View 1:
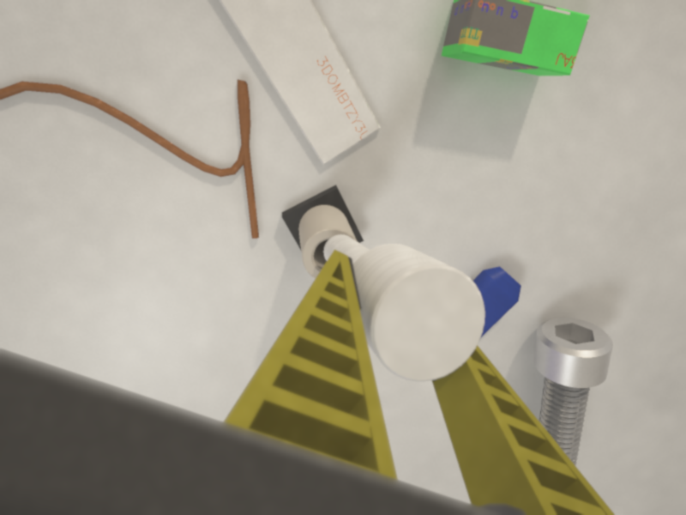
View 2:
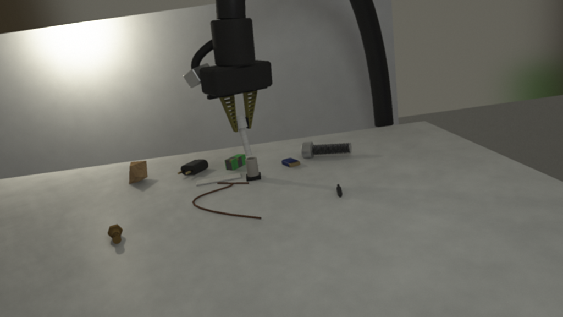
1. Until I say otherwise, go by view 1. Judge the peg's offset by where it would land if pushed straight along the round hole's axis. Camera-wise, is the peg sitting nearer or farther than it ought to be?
nearer
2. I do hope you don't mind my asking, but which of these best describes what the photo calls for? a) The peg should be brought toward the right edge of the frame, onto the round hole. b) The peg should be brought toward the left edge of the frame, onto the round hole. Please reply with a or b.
b
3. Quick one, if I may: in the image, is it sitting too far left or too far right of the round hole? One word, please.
right
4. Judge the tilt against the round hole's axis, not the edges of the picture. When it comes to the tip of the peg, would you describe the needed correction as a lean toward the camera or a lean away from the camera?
Toward
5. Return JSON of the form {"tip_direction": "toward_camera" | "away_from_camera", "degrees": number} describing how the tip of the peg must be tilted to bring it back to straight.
{"tip_direction": "toward_camera", "degrees": 8}
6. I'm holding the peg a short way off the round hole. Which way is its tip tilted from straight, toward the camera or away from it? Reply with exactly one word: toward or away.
away
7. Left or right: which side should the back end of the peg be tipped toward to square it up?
Left
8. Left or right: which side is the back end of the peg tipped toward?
Right
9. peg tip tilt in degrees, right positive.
-9
